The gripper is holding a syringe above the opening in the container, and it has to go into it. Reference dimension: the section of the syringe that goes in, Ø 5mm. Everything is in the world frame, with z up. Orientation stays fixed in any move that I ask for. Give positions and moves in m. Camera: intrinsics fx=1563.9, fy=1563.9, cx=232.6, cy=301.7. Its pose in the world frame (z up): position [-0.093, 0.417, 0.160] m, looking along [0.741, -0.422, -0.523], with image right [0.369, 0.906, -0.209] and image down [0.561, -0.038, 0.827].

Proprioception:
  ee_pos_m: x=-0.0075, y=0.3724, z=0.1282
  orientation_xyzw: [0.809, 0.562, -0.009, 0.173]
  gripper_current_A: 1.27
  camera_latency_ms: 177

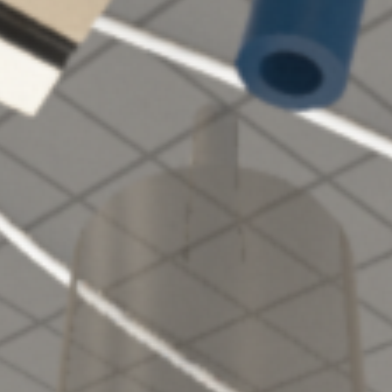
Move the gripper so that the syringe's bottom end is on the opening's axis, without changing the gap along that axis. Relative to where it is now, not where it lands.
x=-0.0037, y=0.0087, z=0.0000

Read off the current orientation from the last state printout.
[0.809, 0.562, -0.009, 0.173]
